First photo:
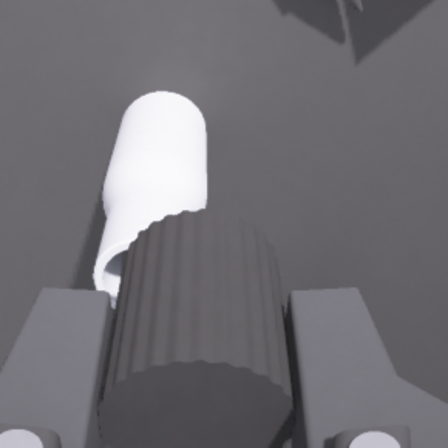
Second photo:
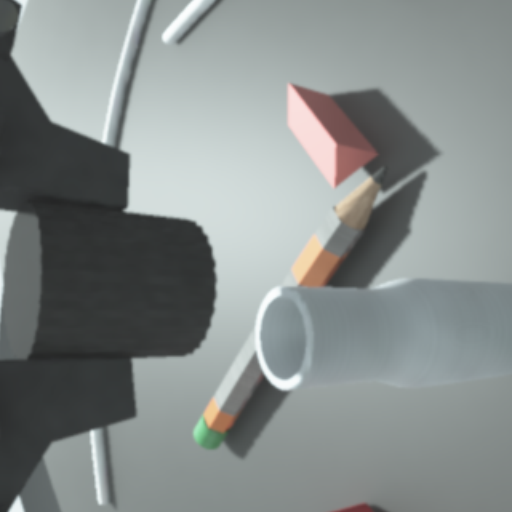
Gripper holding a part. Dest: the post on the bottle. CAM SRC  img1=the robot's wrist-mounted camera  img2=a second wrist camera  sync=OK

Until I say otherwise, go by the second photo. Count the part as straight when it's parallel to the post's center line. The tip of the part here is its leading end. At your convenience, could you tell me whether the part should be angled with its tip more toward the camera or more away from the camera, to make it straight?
Toward

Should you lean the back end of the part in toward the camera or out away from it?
away

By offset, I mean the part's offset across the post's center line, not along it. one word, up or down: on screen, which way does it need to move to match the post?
down

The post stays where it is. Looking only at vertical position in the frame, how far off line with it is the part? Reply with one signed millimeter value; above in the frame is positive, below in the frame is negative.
+7 mm

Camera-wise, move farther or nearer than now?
Nearer
